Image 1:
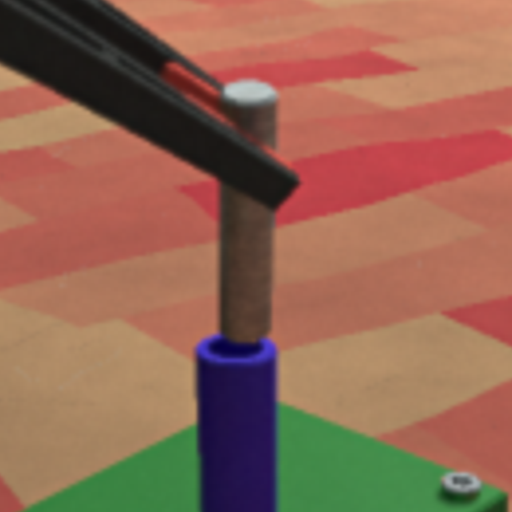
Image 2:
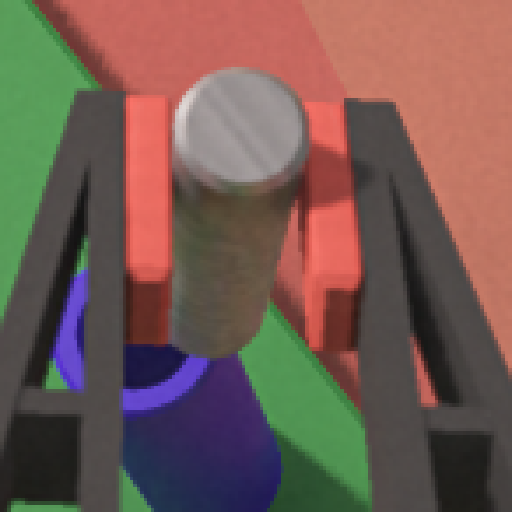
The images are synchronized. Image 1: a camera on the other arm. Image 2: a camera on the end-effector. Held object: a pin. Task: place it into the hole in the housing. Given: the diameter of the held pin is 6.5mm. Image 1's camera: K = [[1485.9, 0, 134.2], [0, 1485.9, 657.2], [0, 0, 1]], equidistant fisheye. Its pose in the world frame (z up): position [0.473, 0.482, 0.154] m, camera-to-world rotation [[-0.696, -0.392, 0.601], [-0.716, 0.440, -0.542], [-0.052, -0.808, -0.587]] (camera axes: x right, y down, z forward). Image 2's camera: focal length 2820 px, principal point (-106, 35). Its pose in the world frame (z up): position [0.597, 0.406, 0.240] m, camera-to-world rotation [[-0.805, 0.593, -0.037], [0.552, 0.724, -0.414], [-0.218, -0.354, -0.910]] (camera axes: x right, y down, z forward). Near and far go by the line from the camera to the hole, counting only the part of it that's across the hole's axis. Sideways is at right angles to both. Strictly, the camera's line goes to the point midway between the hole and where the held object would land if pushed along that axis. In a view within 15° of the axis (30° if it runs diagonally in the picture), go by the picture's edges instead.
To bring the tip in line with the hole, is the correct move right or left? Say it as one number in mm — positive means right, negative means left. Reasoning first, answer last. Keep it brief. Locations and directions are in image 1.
Tip at (244, 330), hole at (235, 347)
Gap along the axis ≈ 4.3 mm
Pushed straight in, it lands at (245, 362)
Its miss has a component of 9.4 px right
Scale that way ≈ 8.1 px/mm
Offset = 9.4 / 8.1 = 1.2 mm
=> -1.2
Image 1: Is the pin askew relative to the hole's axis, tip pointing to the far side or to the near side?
far side
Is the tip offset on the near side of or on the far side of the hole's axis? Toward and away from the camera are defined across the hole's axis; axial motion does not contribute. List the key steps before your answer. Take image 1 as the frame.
Image 1: tip at (244, 330), hole at (235, 347)
Image 2: tip at (208, 306), hole at (135, 331)
Let g be the gap along the axis, d the offset away from image 1's camera, and s the offset to the right in image 1
s ≈ 1.2 mm
In image 1 it looks 2.0 mm out along the axis: 0.91 g + 0.41 d = 2.0
In image 2 it looks 4.4 mm across the axis (right is positive): -0.78 d + 0.63 s = 4.4
Solving: g = 4.3 mm, d = -4.7 mm
=> near side
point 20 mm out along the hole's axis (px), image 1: (231, 195)
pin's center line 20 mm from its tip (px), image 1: (247, 184)
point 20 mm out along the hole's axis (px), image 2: (82, 234)
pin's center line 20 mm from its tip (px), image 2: (228, 202)
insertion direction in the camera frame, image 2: [0.22, 0.35, 0.91]
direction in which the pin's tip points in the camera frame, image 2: [0.05, 0.36, 0.93]
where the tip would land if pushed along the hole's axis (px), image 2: (217, 325)
